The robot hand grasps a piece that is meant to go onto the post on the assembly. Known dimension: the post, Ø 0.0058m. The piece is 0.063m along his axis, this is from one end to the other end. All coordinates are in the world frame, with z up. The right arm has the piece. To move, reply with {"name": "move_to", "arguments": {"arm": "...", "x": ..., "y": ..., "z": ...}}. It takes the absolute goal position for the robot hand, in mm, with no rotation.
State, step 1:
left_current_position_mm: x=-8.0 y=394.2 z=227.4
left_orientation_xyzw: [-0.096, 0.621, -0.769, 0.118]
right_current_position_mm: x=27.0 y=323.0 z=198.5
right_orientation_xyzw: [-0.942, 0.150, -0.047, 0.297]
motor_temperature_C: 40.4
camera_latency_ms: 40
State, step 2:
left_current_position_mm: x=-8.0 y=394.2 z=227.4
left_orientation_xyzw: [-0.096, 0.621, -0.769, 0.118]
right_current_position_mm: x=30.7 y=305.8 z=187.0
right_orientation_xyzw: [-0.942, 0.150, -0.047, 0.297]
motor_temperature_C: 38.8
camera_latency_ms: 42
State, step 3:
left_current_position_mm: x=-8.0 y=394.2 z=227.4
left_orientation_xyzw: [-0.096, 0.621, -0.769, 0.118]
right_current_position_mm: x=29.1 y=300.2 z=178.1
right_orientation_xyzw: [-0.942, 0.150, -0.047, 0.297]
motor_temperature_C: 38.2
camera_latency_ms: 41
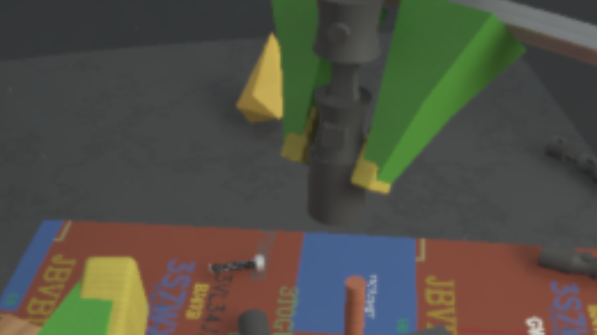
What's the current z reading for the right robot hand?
178.1 mm

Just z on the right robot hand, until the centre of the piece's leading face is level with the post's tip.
{"name": "move_to", "arguments": {"arm": "right", "x": 29.1, "y": 300.2, "z": 156.0}}

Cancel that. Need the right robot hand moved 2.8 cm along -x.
{"name": "move_to", "arguments": {"arm": "right", "x": 1.1, "y": 300.2, "z": 178.1}}
